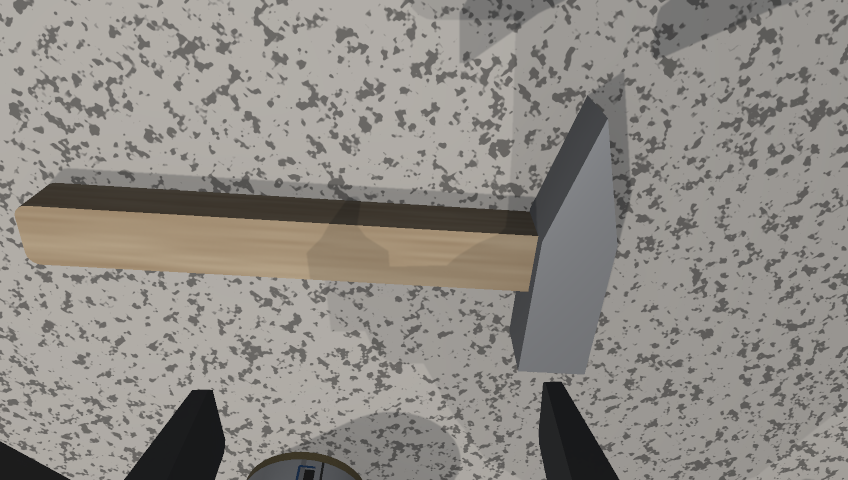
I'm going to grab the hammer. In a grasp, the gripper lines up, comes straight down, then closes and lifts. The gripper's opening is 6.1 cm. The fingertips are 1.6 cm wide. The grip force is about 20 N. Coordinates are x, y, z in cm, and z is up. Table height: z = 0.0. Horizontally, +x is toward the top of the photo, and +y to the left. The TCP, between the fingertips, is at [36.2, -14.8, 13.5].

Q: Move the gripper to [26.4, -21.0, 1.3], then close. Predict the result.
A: The fingers miss it, and close on air.

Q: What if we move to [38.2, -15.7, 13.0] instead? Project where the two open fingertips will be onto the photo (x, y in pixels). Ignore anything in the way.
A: [255, 307] and [591, 299]

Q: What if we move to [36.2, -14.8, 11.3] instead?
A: [248, 341] and [523, 335]

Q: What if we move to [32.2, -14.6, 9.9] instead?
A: [271, 425] and [494, 420]
